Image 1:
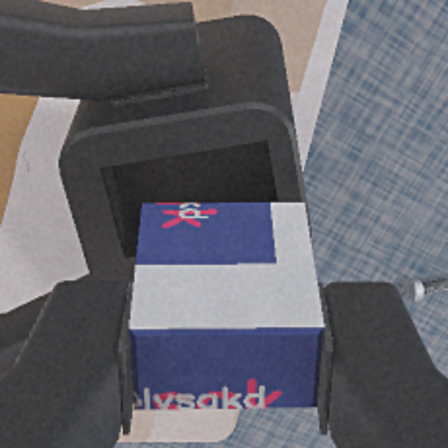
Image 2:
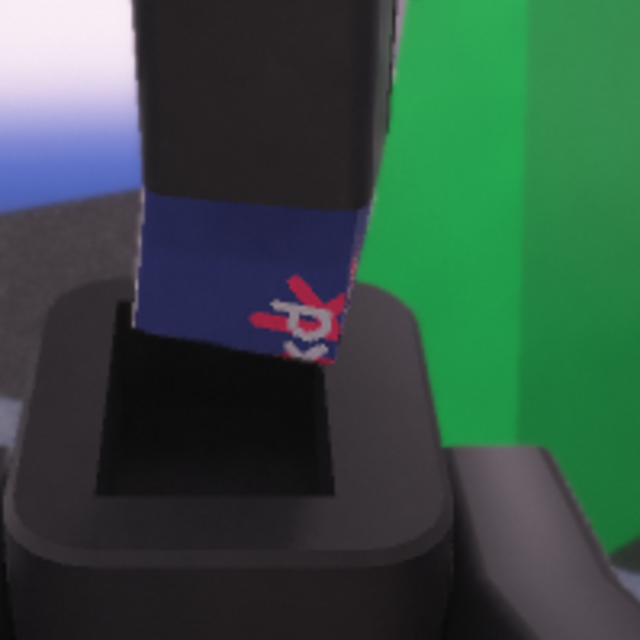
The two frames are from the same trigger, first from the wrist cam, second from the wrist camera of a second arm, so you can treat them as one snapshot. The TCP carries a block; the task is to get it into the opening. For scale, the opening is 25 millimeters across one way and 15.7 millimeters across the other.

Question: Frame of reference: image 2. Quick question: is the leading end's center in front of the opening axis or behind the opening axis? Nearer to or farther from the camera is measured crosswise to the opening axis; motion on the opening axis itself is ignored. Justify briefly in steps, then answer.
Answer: Image 2: leading end at [260, 273], opening at [216, 389]
Image 1: leading end at [223, 239], opening at [193, 201]
Let g be the gap along the axis, d the offset away from image 2's camera, and s the offset to the right in image 2
s ≈ 3.2 mm
In image 2 it looks 8.3 mm out along the axis: 0.83 g + 0.56 d - 0.01 s = 8.3
In image 1 it looks 4.7 mm across the axis (right is positive): 0.97 d + 0.25 s = 4.7
Solving: g = 7.3 mm, d = 4.0 mm
Answer: behind
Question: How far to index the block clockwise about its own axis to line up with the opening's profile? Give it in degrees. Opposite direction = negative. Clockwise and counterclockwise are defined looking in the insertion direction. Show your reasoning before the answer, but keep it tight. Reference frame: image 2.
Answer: Across its leading end, its midline runs from [179, 258] to [343, 287]
Matched to the opening, that would run from [177, 266] to [343, 280]
So it's rolled about 11° clockwise
Answer: -11
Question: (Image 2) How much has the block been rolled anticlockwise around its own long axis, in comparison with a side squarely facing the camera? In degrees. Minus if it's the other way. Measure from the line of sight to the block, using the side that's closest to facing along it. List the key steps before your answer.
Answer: Across its leading end, its midline runs from [179, 258] to [343, 287]
Square to the camera, that would run from [177, 262] to [343, 283]
So it's rolled about 6° clockwise
Answer: -6
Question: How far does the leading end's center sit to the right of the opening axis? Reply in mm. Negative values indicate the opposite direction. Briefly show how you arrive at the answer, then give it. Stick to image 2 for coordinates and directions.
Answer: Leading end at [260, 273], opening at [216, 389]
Gap along the axis ≈ 7.3 mm
Pushed straight in, it lands at [259, 358]
Its miss has a component of 43.2 px to the right
Scale that way ≈ 13.71 px/mm
Offset = 43.2 / 13.71 = 3.2 mm
Answer: 3.2
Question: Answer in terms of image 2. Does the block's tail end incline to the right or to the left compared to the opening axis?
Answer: right
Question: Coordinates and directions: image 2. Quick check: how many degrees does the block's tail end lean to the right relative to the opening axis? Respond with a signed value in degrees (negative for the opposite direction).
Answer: 5
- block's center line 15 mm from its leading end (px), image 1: [225, 304]
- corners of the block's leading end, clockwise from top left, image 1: [148, 204], [298, 204], [294, 271], [151, 272]
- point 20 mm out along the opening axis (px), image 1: [188, 271]
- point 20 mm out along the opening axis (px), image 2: [214, 132]
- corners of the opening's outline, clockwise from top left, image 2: [117, 300], [317, 300], [335, 496], [94, 496]
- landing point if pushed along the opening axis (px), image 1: [223, 215]
